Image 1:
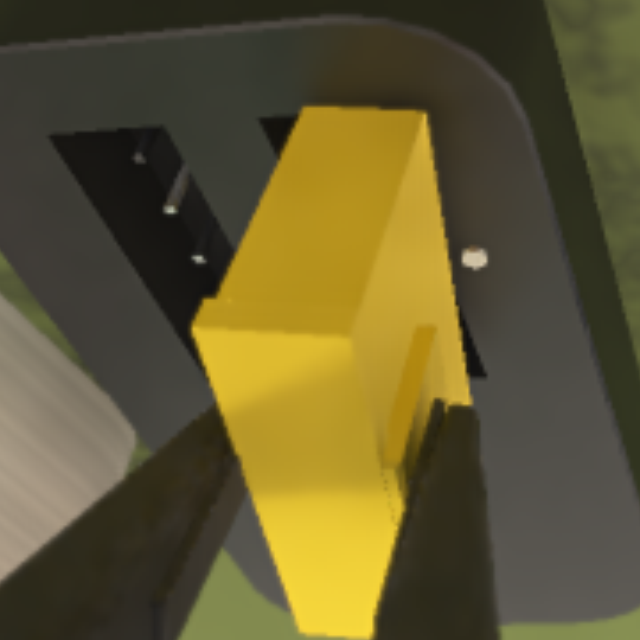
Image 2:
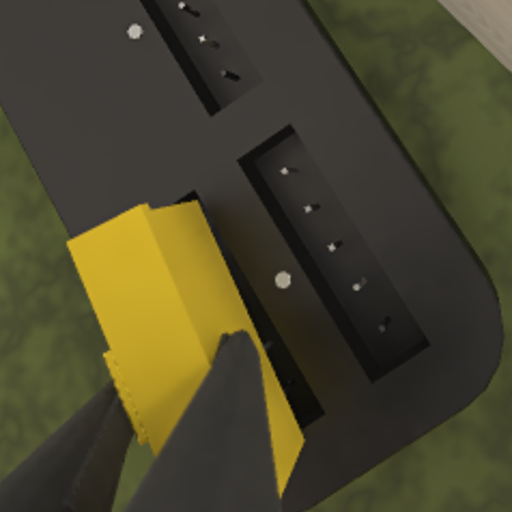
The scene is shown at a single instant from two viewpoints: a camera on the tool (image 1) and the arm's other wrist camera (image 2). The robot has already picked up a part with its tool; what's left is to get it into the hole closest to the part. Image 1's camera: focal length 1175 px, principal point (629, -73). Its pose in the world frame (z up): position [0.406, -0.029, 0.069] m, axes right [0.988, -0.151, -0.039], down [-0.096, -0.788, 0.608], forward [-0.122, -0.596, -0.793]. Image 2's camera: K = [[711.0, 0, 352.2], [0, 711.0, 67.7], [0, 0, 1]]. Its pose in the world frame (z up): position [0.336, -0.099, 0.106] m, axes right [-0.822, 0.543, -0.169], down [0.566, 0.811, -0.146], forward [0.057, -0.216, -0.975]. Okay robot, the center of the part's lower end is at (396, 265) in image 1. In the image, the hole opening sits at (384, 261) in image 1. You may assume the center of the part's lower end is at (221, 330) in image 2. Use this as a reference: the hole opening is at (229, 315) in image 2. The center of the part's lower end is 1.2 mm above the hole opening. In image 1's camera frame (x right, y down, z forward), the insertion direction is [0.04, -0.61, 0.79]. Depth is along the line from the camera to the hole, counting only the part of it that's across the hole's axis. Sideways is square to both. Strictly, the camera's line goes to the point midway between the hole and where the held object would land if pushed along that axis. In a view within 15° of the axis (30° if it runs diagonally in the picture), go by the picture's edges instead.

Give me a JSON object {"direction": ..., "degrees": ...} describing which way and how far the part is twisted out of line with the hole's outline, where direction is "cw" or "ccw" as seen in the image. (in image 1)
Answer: {"direction": "cw", "degrees": 7}
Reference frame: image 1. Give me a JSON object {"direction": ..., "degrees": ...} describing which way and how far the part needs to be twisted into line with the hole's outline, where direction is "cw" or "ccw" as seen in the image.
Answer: {"direction": "ccw", "degrees": 7}
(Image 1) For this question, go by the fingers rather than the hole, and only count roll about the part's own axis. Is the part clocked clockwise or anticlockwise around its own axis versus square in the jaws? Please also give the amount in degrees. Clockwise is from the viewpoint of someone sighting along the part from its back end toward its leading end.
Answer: Anticlockwise, 5°
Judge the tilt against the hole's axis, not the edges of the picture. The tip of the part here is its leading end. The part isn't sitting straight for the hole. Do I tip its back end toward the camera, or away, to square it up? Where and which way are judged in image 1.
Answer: Away
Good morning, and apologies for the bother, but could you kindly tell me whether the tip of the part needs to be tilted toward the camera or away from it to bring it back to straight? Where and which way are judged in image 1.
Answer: Toward
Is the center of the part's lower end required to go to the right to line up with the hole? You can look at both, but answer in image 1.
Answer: No
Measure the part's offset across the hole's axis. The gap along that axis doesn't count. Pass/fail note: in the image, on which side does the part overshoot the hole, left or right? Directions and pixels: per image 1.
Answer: Right
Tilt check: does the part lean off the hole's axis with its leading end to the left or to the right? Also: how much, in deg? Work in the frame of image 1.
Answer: Right, 3°
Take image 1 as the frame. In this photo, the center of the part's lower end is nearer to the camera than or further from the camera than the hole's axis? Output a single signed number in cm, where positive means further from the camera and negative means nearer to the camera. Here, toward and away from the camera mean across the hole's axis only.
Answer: -0.15
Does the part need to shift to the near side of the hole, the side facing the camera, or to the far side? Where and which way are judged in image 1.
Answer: far
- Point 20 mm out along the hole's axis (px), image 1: (321, 518)
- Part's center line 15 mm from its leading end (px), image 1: (340, 445)
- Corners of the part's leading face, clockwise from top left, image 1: (305, 102), (426, 108), (471, 398), (373, 392)
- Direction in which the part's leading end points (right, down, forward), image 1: [0.09, -0.56, 0.82]
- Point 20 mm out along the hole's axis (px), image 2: (165, 352)
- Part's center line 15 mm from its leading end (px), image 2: (181, 365)
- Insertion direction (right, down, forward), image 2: [0.17, 0.15, 0.97]
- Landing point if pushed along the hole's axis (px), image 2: (224, 328)
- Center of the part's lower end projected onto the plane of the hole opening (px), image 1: (400, 252)
